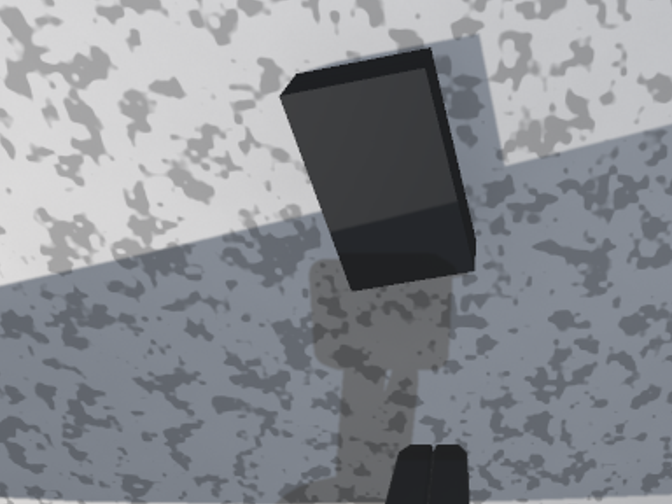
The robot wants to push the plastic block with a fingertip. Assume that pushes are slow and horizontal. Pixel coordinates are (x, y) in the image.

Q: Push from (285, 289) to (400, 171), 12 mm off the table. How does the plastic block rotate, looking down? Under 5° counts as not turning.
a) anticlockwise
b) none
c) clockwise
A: a
